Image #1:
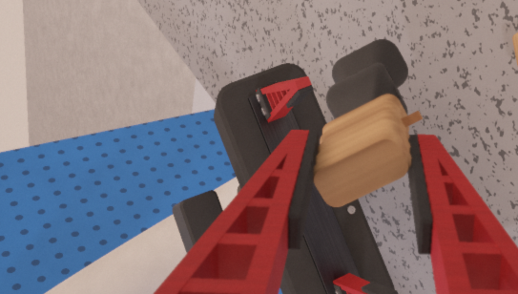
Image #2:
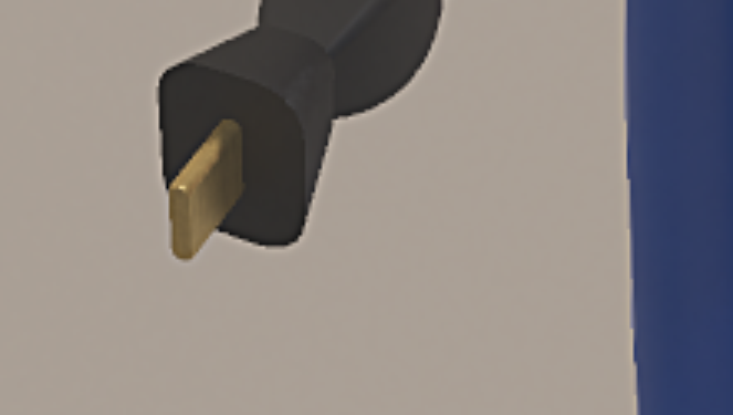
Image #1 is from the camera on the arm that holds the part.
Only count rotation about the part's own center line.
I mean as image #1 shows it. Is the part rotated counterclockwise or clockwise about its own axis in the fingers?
Counterclockwise
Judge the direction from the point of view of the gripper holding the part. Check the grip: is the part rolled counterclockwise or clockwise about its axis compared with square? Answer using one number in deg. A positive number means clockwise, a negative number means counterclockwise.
-30
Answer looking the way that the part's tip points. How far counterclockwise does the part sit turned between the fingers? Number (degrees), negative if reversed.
+30
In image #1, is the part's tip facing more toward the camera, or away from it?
Away
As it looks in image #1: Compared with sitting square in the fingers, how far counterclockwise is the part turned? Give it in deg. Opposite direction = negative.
+30
